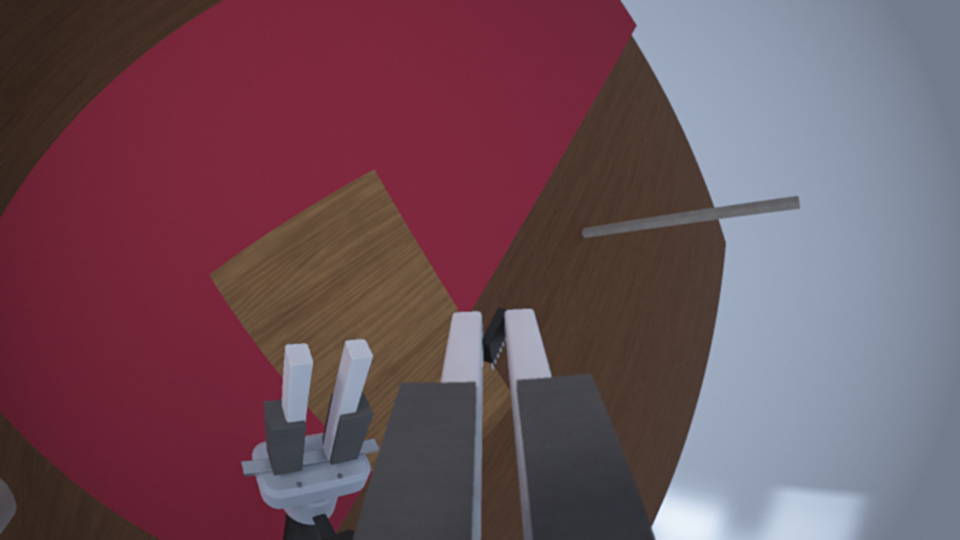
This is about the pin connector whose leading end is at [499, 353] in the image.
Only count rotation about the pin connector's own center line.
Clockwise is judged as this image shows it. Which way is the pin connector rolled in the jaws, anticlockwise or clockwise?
Clockwise
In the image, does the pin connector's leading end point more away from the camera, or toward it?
Away
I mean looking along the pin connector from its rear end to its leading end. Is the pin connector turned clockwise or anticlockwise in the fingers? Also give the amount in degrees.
Clockwise, 23 deg
